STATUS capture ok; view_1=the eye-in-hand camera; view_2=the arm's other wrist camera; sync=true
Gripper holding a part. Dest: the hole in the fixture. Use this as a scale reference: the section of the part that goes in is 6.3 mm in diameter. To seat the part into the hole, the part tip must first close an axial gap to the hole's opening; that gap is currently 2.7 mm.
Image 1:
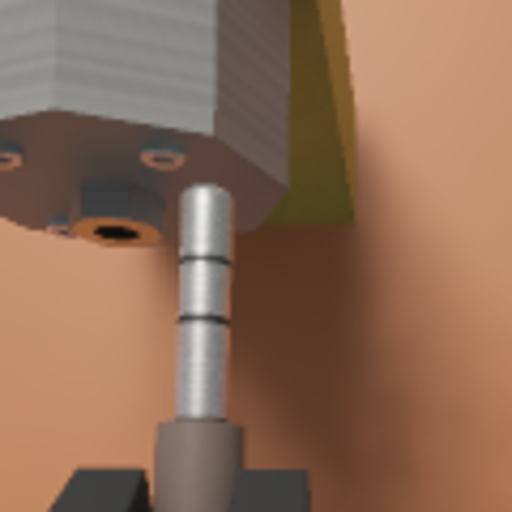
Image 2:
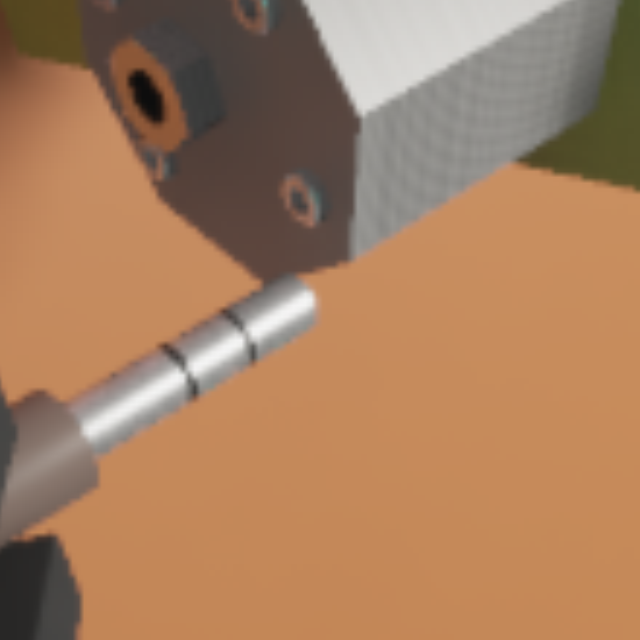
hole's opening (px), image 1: (117, 233)
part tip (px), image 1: (208, 191)
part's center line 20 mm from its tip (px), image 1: (203, 347)
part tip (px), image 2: (303, 297)
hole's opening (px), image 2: (147, 97)
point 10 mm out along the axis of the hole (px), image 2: (73, 135)
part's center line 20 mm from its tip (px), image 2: (149, 389)
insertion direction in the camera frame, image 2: [0.74, -0.51, 0.43]
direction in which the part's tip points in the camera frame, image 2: [0.75, -0.49, 0.44]
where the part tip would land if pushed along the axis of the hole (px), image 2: (322, 285)
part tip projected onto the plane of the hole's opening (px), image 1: (208, 170)
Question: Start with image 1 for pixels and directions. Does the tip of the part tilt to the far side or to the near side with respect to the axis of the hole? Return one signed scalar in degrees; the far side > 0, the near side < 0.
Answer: 0
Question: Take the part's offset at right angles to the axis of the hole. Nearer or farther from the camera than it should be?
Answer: nearer
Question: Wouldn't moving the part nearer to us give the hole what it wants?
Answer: No
